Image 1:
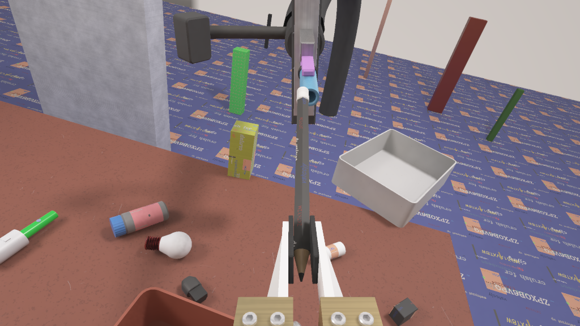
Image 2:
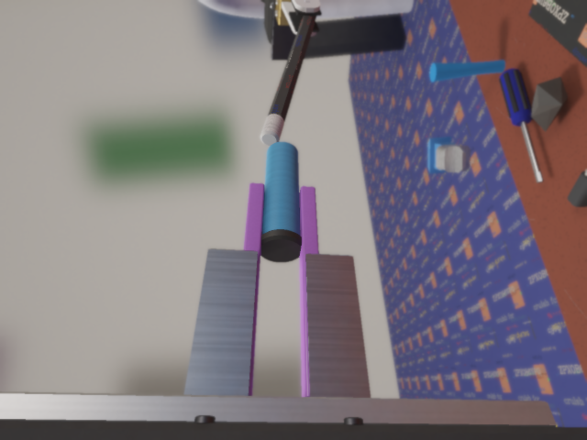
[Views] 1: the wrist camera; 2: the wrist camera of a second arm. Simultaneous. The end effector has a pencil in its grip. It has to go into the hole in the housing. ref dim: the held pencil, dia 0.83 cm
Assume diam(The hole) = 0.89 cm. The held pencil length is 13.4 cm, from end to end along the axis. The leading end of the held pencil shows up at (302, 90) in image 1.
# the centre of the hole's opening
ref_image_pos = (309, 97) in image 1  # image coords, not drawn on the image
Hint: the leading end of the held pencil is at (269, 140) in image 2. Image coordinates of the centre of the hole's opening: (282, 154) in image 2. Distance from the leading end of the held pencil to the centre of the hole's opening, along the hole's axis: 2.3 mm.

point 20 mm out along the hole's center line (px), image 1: (310, 110)
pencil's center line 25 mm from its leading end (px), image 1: (302, 113)
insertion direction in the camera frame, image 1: [0.02, -0.60, 0.80]
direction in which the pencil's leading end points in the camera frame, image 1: [0.03, -0.73, 0.68]
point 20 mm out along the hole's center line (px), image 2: (283, 124)
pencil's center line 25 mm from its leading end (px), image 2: (280, 105)
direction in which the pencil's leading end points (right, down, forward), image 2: [-0.17, 0.78, -0.61]
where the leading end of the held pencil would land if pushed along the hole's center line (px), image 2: (268, 143)
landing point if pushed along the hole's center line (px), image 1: (302, 89)
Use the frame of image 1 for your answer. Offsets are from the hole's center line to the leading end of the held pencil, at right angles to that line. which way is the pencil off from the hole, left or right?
left
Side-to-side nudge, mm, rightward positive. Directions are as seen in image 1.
4.6 mm
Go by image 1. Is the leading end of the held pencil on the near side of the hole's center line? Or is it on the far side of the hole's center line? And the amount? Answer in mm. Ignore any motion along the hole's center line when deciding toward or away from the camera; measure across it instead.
6.5 mm to the near side
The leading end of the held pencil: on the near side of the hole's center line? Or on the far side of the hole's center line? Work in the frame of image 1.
near side
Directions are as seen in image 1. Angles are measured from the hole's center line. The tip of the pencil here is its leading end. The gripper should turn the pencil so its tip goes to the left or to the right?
So the tip goes to the left.
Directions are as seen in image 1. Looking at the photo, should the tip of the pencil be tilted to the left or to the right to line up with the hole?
To the left.
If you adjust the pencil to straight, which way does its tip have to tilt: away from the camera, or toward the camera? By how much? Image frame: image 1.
Away from the camera, 10 degrees
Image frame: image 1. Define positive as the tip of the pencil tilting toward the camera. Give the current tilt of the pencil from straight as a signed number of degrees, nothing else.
10
